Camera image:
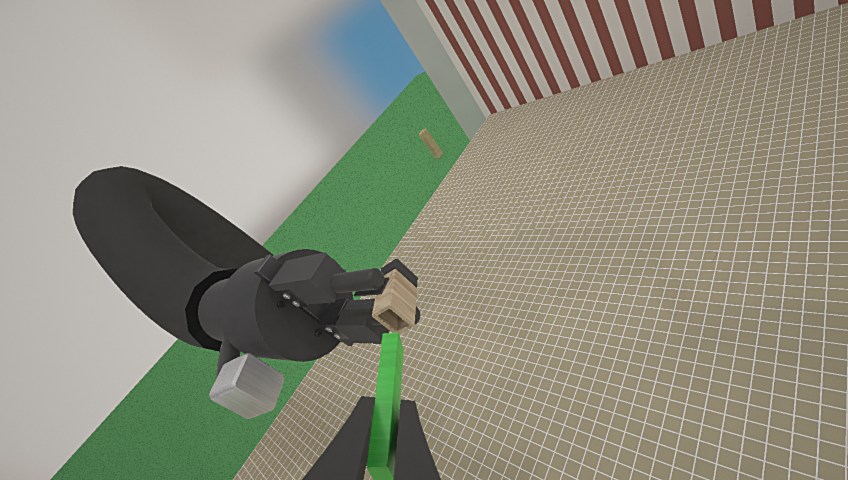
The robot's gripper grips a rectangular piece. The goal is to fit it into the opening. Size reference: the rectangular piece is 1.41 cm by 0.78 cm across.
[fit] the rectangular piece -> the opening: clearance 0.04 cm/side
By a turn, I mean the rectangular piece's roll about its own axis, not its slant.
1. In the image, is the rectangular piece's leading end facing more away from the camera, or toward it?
away

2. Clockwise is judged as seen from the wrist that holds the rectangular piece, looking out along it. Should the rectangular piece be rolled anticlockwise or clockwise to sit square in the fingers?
clockwise
